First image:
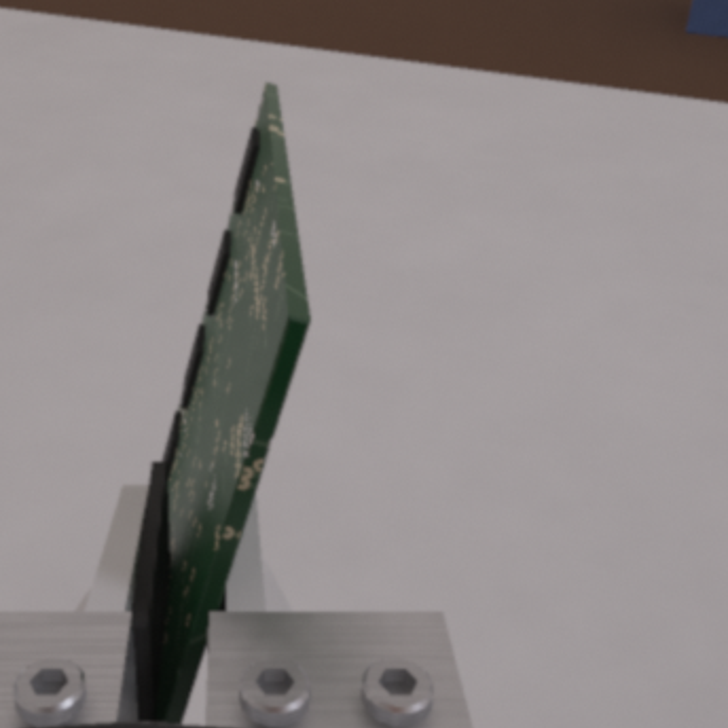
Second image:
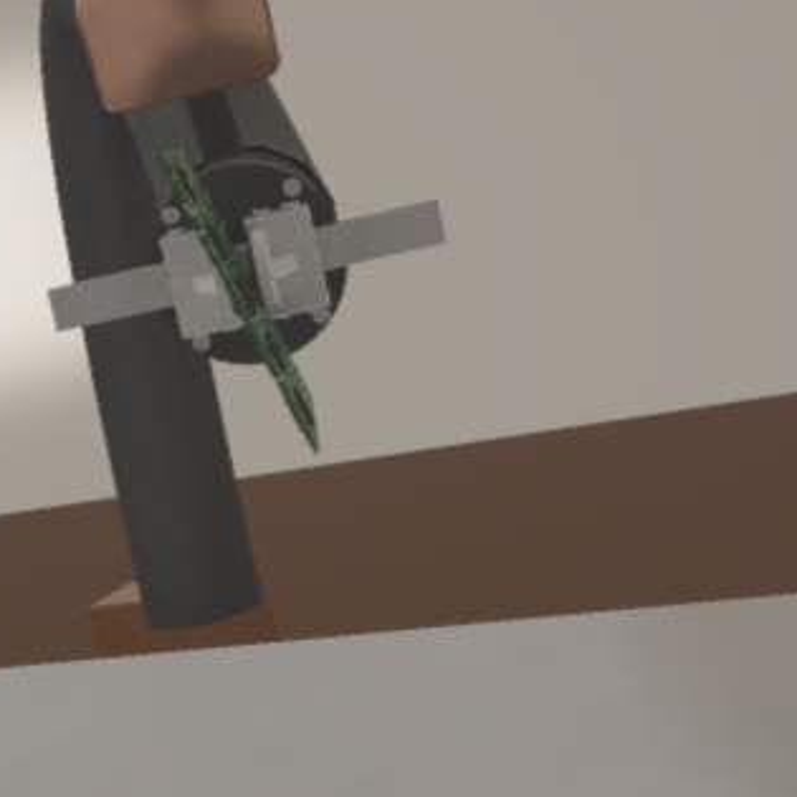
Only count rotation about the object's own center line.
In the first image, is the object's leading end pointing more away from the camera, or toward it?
away
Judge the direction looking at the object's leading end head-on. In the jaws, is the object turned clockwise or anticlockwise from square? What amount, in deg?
anticlockwise, 15°
